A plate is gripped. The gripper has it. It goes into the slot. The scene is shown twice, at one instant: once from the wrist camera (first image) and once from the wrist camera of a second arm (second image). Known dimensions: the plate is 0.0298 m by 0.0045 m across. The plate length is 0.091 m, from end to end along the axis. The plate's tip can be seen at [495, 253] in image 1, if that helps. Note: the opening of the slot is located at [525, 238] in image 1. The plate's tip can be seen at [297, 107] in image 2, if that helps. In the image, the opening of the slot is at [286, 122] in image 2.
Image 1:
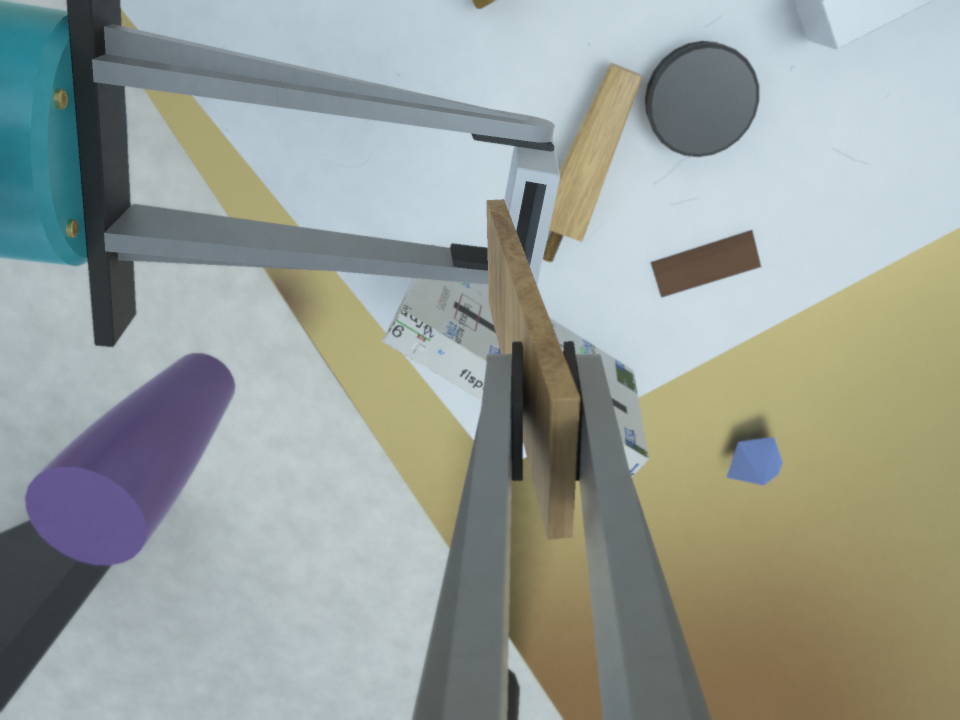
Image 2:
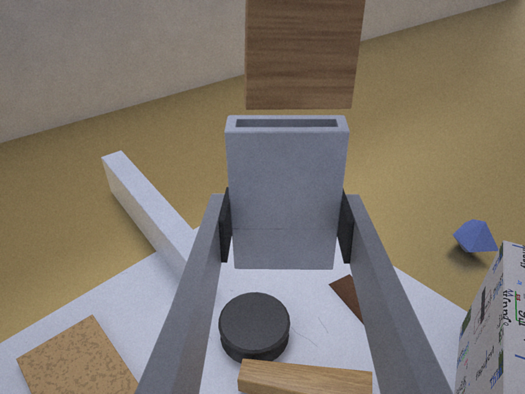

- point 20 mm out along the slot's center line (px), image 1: [525, 263]
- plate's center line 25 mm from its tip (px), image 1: [508, 295]
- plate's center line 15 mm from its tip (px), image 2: [301, 51]
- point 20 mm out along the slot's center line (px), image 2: [287, 56]
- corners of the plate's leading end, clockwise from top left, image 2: [243, 105], [345, 105], [351, 109], [245, 110]
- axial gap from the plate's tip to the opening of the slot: 8 mm
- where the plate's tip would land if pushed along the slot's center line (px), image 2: [296, 134]
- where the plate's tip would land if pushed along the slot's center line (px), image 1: [496, 243]
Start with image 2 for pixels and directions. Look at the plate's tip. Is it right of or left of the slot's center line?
right
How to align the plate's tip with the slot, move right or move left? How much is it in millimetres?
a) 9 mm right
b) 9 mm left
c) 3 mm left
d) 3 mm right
c
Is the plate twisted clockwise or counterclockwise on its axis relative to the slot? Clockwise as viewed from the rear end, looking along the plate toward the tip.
counterclockwise
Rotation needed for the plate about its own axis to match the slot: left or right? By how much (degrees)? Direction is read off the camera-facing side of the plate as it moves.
left, 11.0°
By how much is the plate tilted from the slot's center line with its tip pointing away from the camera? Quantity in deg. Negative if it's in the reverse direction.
-9.4
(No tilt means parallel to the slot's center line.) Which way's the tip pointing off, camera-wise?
Toward the camera.
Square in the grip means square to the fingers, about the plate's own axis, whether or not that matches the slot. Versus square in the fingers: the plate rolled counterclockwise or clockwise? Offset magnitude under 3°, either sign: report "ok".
ok
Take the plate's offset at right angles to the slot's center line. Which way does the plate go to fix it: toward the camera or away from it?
Away from the camera, 7 mm.
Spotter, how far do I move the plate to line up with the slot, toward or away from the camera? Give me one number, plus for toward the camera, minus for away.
-7 mm
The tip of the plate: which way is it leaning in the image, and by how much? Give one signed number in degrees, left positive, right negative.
2.1°
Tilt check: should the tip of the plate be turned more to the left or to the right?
right
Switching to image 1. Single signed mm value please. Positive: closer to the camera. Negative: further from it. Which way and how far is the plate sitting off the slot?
-2
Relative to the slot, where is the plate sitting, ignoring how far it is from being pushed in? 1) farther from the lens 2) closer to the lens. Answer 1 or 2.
1
